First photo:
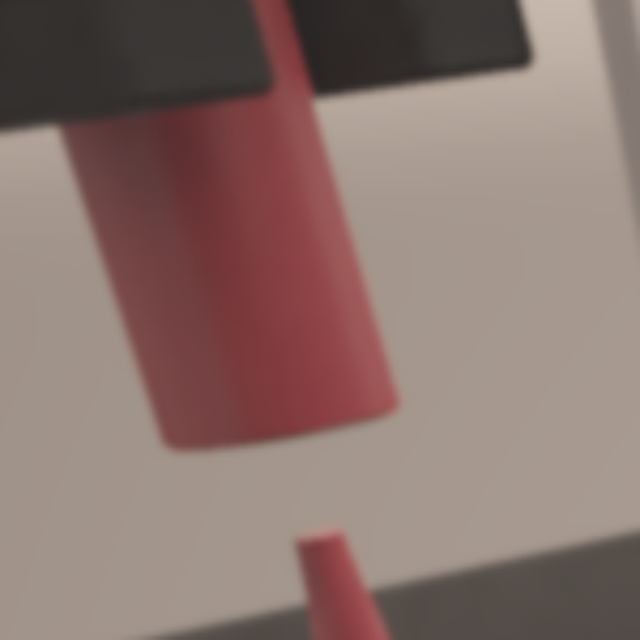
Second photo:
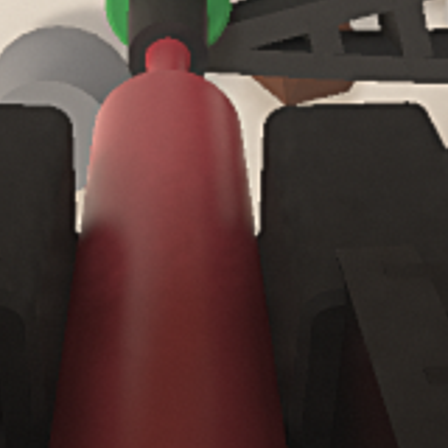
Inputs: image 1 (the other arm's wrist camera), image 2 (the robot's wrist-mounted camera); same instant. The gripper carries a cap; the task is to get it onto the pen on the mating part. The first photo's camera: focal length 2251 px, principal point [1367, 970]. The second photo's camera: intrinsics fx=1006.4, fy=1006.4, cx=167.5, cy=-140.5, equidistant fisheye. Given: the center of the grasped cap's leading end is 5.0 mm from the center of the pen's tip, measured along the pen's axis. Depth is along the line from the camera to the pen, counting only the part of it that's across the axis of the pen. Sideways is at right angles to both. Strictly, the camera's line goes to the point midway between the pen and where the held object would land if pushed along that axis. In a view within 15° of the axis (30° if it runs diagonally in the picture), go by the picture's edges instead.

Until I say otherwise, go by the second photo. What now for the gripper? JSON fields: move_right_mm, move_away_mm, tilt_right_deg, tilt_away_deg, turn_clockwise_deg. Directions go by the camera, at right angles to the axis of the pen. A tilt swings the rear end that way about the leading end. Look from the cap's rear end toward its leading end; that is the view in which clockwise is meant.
{"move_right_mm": 0.0, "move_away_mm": 0.0, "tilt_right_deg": 0, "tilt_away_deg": 0, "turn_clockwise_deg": 0}
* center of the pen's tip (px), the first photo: [318, 534]
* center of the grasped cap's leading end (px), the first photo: [285, 429]
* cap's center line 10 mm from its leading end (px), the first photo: [217, 210]
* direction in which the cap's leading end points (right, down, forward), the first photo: [0.12, 0.91, 0.39]
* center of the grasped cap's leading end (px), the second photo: [167, 134]
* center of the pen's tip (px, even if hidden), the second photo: [167, 103]
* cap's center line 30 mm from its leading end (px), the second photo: [167, 424]
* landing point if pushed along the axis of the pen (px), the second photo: [167, 103]
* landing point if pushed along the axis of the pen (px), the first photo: [318, 534]
